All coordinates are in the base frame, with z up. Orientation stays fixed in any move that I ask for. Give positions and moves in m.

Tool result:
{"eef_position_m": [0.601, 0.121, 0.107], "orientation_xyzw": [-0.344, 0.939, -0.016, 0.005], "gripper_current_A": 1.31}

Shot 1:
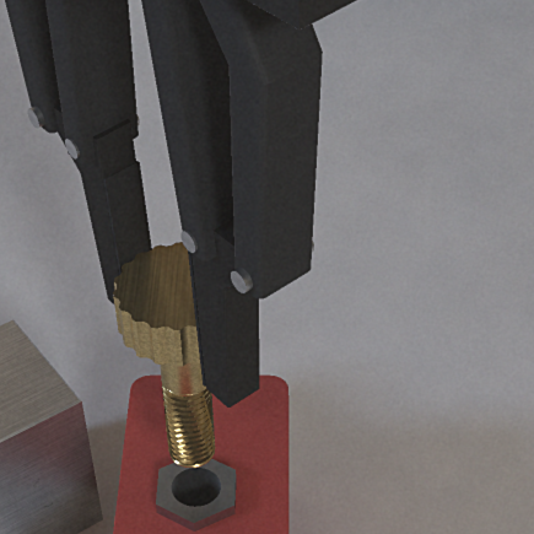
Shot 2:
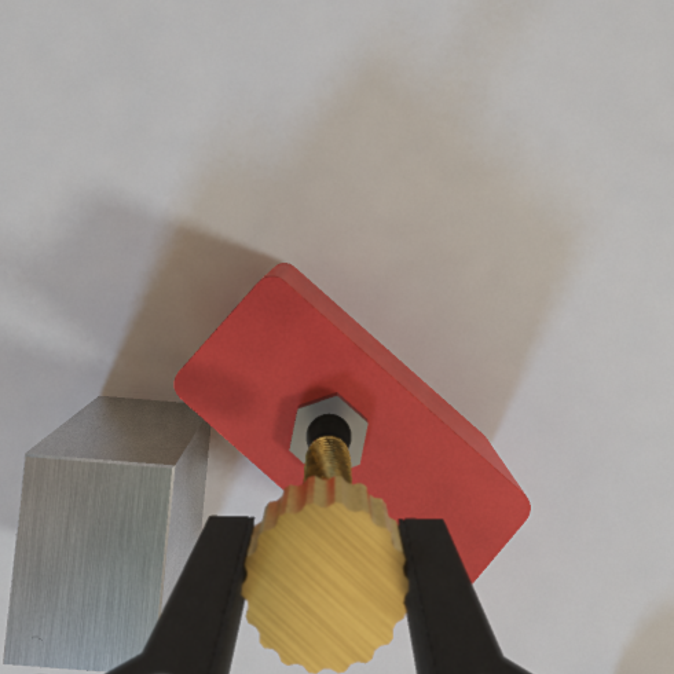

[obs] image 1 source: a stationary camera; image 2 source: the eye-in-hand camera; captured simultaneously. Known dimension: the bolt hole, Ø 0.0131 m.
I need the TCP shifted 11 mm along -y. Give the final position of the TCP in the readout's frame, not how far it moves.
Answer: [0.601, 0.110, 0.107]
